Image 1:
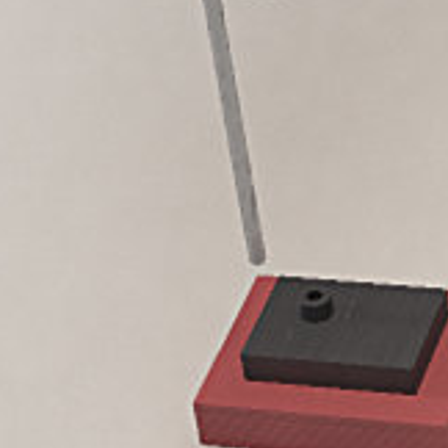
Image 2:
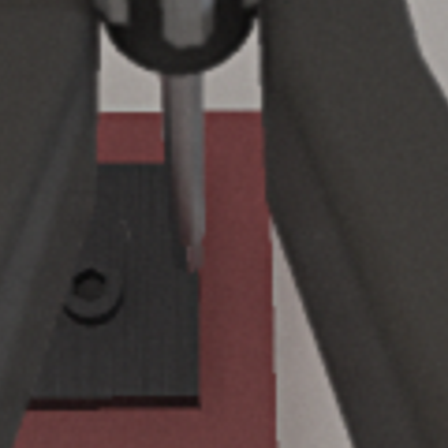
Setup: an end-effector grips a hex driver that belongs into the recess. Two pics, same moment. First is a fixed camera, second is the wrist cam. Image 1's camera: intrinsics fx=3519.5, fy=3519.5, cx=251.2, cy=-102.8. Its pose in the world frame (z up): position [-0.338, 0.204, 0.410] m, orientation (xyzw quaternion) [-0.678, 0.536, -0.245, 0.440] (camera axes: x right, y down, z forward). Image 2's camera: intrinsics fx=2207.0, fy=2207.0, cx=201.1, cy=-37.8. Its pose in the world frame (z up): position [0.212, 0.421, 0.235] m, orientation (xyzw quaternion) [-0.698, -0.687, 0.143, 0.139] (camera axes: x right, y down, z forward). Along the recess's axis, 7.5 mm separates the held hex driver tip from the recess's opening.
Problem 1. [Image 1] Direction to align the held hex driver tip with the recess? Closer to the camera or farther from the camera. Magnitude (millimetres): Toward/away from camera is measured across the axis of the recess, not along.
3.4 mm closer

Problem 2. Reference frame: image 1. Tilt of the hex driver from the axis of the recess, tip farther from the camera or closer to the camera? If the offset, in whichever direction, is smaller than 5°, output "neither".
neither
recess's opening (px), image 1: [314, 295]
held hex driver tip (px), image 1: [258, 261]
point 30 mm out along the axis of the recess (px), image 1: [293, 163]
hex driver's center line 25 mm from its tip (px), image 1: [238, 150]
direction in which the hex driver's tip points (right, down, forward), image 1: [0.14, 0.86, 0.49]
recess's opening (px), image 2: [89, 285]
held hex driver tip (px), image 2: [187, 258]
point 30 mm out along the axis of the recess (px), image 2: [70, 196]
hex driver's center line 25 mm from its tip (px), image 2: [185, 180]
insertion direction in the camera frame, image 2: [0.01, 0.39, 0.92]
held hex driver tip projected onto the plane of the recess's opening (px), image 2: [188, 278]
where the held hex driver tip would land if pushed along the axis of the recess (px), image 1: [263, 293]
